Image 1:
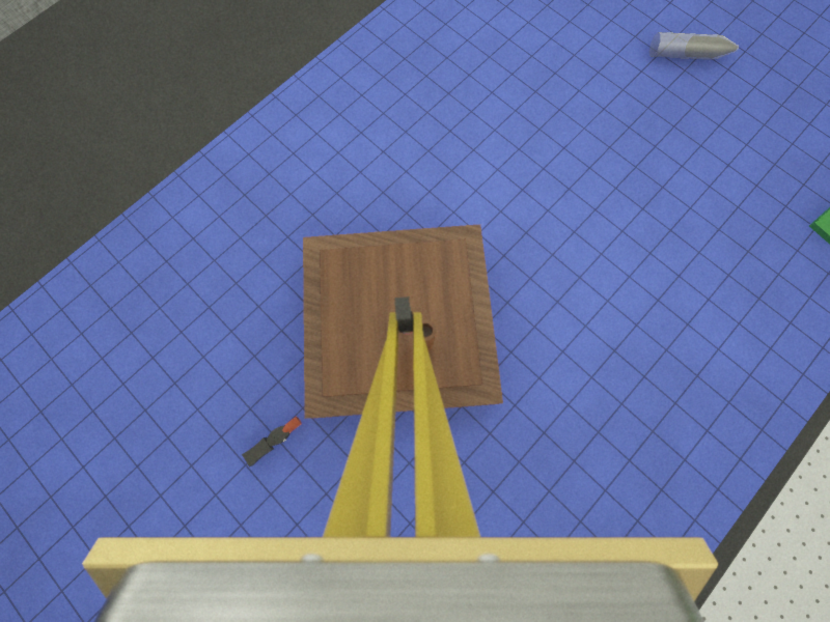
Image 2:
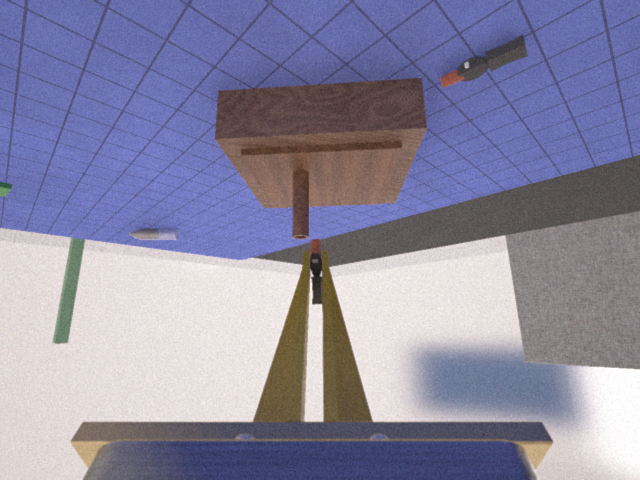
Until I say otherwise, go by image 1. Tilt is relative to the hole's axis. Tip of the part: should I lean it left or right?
Left.
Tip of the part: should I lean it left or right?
Left.
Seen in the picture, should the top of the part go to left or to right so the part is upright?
right
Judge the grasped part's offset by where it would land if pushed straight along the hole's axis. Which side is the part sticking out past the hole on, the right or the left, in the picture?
left
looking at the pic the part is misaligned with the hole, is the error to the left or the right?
to the left
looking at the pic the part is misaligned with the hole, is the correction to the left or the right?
to the right
